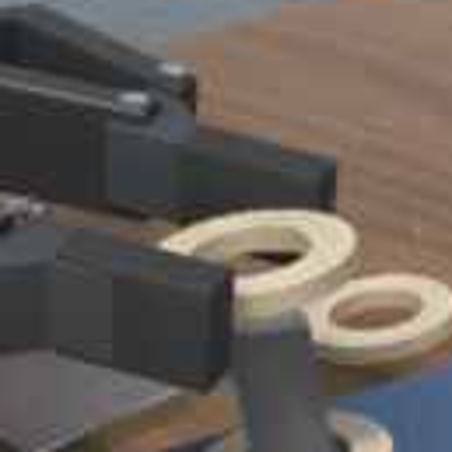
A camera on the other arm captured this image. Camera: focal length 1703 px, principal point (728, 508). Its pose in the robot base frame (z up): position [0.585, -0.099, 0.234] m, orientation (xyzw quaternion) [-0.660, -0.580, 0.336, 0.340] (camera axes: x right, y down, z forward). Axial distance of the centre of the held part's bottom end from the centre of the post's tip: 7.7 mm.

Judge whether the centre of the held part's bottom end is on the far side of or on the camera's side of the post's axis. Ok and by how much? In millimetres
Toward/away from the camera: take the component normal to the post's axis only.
Far side, 0.3 mm
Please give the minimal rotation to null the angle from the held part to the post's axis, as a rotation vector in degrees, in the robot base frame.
[0, 0, 0]
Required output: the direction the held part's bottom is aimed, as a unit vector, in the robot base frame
[0.00, 0.00, -1.00]
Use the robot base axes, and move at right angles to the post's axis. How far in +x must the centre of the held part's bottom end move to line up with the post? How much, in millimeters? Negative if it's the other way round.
0.3
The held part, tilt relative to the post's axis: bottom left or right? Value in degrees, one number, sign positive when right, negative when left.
0
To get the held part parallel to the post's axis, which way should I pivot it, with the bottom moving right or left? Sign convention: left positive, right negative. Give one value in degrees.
0
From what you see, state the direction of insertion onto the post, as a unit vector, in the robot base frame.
[0.00, 0.00, -1.00]
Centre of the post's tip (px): (263, 318)
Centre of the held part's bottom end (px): (255, 275)
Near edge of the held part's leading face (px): (264, 318)
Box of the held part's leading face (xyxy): [149, 233, 359, 322]
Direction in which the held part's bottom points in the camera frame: [0.05, 0.84, 0.54]
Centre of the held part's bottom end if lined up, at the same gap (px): (254, 276)
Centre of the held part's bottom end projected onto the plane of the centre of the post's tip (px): (264, 317)
